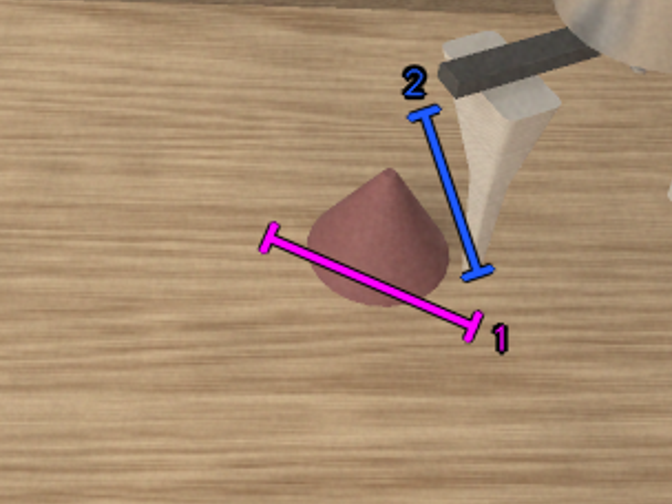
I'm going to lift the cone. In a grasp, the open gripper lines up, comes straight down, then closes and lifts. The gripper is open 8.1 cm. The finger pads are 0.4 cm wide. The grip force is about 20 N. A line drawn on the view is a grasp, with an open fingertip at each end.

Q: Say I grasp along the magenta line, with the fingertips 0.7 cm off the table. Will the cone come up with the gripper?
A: No.
